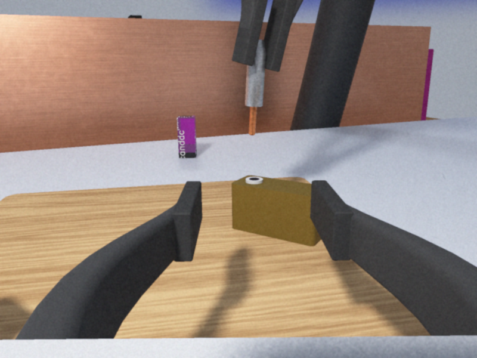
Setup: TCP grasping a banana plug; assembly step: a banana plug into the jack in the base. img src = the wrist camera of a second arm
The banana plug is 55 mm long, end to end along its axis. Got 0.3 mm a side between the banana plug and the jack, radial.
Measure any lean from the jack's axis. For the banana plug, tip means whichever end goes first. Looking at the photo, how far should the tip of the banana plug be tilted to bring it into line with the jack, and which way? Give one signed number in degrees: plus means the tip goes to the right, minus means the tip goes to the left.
4°
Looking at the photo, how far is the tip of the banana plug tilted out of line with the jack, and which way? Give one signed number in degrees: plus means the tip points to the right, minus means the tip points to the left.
-4°
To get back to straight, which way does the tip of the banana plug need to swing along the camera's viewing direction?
Toward the camera
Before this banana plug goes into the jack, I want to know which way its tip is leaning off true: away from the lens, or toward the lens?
Away from the lens
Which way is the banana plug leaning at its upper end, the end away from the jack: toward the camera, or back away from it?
Toward the camera
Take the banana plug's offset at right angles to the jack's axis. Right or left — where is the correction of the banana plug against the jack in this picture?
Right
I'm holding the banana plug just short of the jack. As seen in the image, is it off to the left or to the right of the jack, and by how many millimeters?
To the left, 1 mm
